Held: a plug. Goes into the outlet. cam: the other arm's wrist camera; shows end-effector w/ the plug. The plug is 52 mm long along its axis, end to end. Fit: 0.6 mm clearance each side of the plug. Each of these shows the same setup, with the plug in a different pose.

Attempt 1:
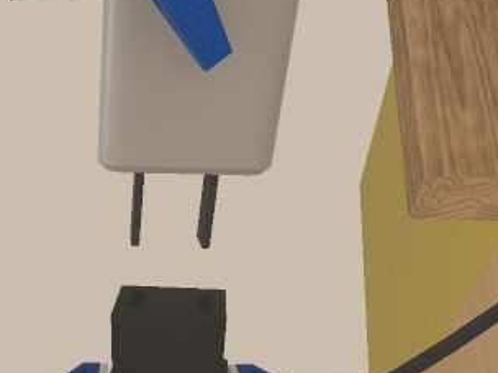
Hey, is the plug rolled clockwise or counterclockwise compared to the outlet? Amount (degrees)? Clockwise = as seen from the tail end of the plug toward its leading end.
counterclockwise, 9.6 deg
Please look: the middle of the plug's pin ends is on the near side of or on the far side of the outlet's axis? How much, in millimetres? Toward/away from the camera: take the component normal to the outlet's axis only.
far side, 2.0 mm
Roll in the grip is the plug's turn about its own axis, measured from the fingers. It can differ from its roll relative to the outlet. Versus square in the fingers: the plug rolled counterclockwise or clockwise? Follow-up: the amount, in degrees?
0.0 deg
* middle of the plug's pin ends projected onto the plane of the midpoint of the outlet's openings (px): (166, 295)

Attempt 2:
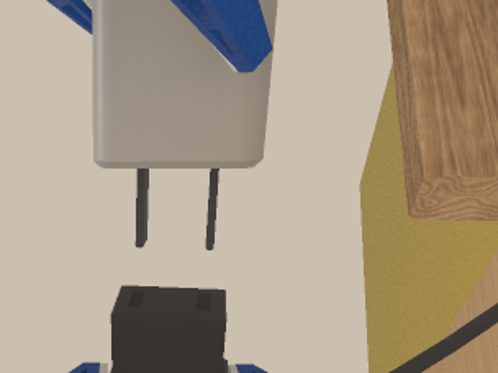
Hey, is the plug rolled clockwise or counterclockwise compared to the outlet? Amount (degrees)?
clockwise, 0.3 deg
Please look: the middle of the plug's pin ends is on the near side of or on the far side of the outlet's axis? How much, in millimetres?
far side, 2.8 mm
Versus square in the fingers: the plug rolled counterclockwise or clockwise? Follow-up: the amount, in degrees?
clockwise, 28.1 deg
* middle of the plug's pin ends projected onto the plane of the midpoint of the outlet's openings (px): (173, 294)

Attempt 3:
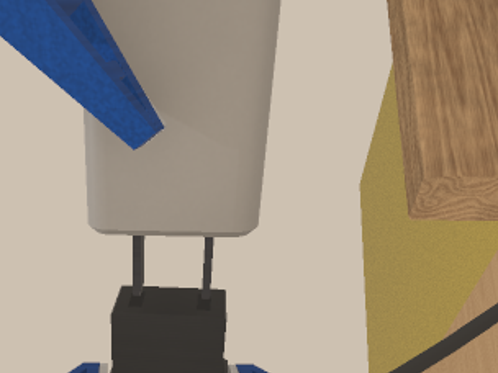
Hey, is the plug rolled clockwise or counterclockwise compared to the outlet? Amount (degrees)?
0.0 deg
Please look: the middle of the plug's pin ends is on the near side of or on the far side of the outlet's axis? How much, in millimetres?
near side, 0.3 mm
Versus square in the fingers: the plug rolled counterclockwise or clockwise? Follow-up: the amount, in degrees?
counterclockwise, 14.7 deg
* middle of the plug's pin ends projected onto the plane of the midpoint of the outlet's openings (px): (171, 300)

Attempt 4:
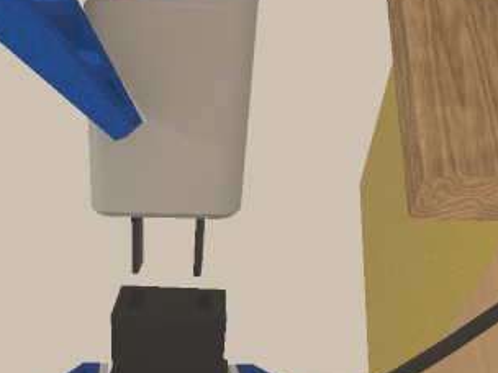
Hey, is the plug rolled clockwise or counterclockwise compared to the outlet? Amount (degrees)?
clockwise, 1.9 deg
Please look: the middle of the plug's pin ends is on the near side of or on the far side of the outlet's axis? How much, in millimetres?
far side, 13.4 mm
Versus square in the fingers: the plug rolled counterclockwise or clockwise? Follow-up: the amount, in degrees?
counterclockwise, 20.5 deg
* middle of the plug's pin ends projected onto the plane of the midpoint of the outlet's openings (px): (167, 273)
